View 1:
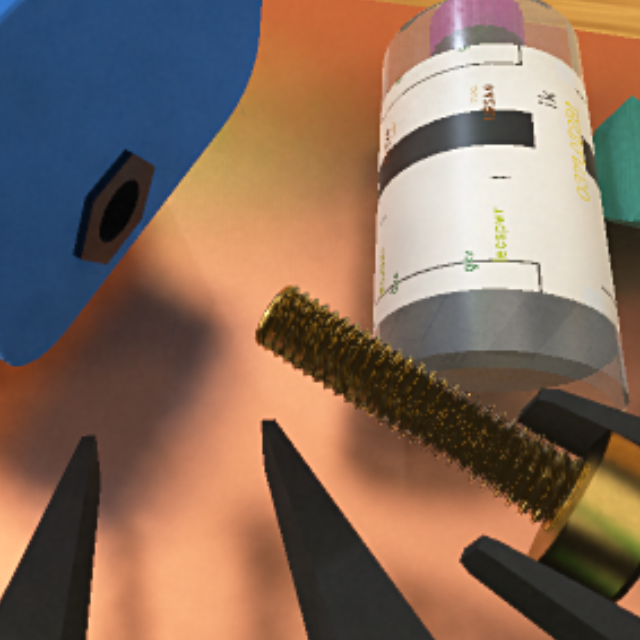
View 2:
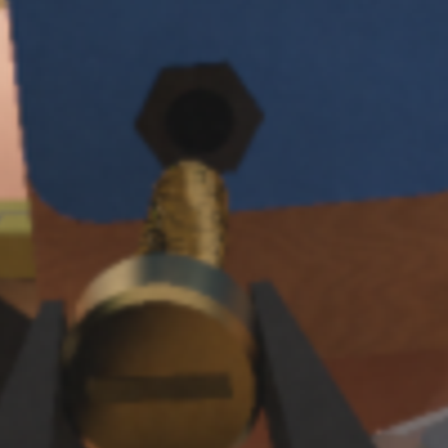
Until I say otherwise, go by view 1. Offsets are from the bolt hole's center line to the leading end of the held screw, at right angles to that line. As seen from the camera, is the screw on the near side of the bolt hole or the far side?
near

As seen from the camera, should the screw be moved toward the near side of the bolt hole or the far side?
far

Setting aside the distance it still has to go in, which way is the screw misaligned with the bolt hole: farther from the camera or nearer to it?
Nearer

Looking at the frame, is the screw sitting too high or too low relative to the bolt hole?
Too low

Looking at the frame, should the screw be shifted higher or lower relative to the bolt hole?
Higher

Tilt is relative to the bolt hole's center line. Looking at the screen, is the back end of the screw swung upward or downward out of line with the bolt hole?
downward

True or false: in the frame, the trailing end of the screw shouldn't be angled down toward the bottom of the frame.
True

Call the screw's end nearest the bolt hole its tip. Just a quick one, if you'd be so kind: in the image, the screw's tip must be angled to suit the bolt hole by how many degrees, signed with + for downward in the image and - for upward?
+4°

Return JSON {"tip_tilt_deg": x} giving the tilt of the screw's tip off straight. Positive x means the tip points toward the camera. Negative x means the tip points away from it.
{"tip_tilt_deg": -6}
